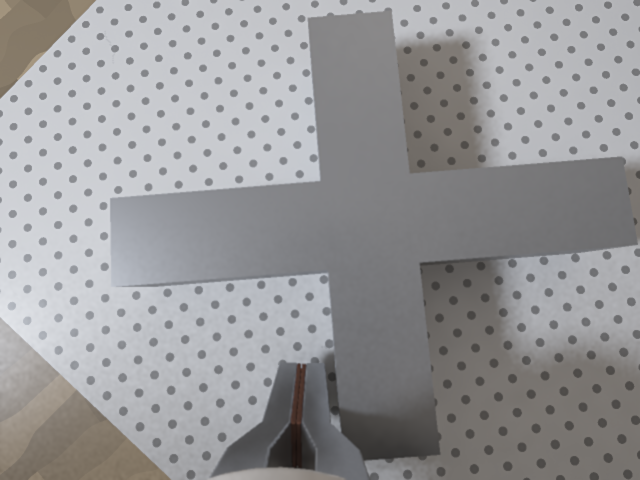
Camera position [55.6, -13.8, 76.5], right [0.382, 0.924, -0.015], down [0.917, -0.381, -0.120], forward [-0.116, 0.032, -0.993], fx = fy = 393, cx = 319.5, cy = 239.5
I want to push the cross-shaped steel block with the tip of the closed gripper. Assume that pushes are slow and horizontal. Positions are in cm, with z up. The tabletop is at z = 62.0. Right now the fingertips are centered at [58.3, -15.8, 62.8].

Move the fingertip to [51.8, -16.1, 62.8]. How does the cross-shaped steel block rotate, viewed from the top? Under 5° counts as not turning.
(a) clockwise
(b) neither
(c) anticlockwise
a

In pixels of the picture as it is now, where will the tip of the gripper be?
[223, 211]

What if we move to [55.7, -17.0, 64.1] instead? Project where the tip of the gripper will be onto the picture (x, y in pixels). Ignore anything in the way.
[232, 328]

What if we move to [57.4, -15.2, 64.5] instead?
[305, 363]

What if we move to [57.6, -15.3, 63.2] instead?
[307, 361]
